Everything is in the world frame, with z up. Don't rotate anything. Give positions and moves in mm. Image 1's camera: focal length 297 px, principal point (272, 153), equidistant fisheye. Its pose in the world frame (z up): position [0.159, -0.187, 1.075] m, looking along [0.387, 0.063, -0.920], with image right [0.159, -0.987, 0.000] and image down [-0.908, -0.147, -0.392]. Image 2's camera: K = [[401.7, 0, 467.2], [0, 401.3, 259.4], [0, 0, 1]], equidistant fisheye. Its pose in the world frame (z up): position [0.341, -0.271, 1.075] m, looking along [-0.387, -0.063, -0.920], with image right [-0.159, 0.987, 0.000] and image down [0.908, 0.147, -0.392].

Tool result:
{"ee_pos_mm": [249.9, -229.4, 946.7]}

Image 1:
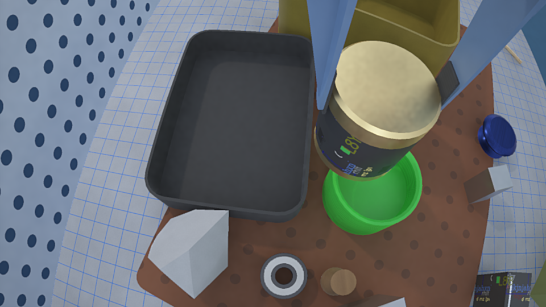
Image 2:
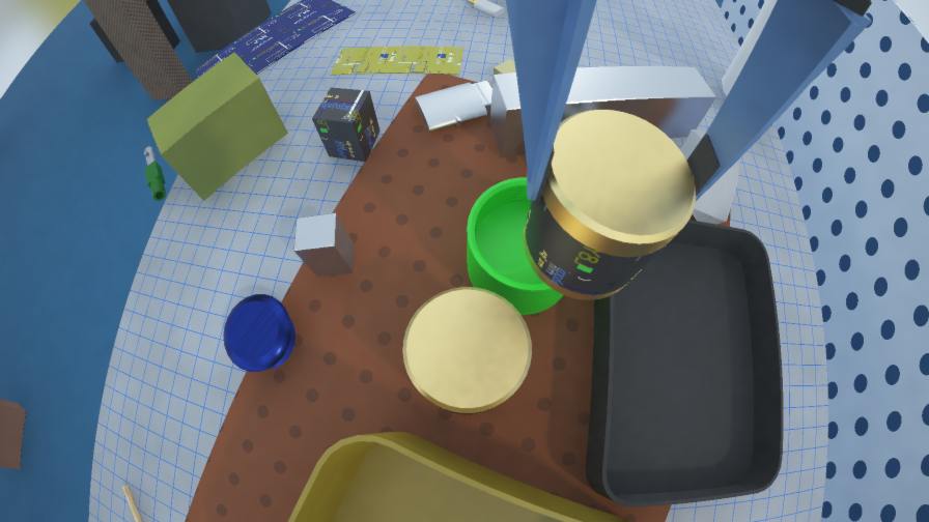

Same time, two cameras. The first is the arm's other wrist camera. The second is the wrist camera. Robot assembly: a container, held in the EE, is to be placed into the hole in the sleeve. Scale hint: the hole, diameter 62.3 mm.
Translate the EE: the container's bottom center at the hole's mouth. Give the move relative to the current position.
[-15.4, -23.8, -22.5]

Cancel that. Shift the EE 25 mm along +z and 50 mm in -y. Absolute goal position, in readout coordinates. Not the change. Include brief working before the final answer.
Now at [249.9, -229.4, 946.7]
Move by [0.0, -50.0, 25.0]
x: 249.9 + 0.0 = 249.9
y: -229.4 - 50.0 = -279.4
z: 946.7 + 25.0 = 971.7
Final answer: [249.9, -279.4, 971.7]
